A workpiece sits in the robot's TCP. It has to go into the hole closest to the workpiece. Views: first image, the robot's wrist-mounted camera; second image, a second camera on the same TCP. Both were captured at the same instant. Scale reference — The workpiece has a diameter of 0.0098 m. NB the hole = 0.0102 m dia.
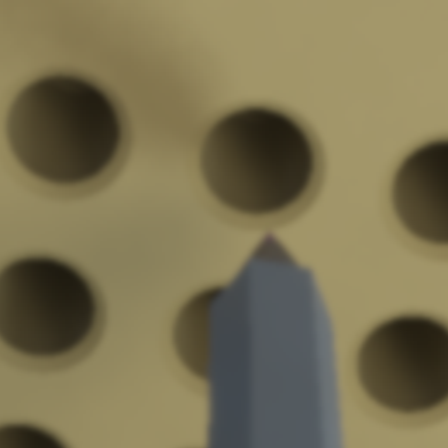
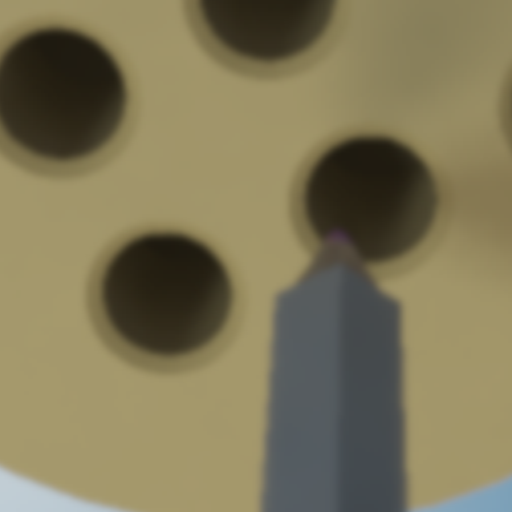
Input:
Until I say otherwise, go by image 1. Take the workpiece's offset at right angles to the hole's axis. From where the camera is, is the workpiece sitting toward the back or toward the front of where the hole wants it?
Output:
back

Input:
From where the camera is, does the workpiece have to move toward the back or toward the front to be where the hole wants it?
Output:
front

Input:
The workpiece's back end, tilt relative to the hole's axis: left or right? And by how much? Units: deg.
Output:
Right, 1°

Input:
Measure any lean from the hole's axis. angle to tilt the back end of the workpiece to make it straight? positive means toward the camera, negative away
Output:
-3°

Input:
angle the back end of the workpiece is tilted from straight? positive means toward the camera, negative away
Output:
+3°

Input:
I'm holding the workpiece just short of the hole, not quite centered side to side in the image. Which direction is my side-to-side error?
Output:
Rightward.

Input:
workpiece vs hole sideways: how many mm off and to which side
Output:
1.3 mm, right
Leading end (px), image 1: [269, 237]
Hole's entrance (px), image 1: [256, 166]
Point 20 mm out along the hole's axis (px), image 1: [253, 257]
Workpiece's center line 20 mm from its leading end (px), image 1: [272, 325]
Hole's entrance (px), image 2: [370, 204]
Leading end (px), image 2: [337, 237]
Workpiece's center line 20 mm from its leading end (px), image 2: [335, 347]
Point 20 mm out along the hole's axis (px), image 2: [366, 289]
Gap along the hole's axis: 11.2 mm
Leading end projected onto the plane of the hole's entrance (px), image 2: [340, 192]
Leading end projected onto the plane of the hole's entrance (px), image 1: [270, 188]

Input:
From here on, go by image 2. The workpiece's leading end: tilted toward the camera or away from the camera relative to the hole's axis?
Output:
Toward

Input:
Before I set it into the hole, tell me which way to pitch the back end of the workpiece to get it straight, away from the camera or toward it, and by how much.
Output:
Toward the camera by 3°

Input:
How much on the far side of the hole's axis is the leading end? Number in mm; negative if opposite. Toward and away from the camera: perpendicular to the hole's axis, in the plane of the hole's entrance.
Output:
-0.8
